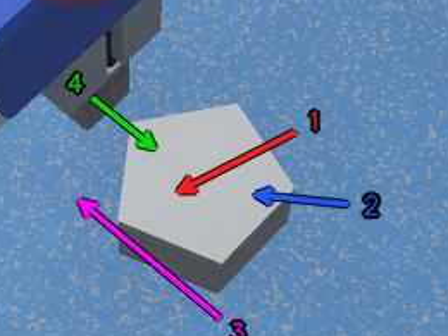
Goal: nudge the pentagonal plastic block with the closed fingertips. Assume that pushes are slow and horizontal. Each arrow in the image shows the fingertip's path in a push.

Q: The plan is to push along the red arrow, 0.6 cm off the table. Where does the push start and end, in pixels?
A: From [293, 132] to [179, 190]

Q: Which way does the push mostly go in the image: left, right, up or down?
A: left

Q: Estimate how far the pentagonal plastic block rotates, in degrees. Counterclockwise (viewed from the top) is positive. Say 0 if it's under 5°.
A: 29
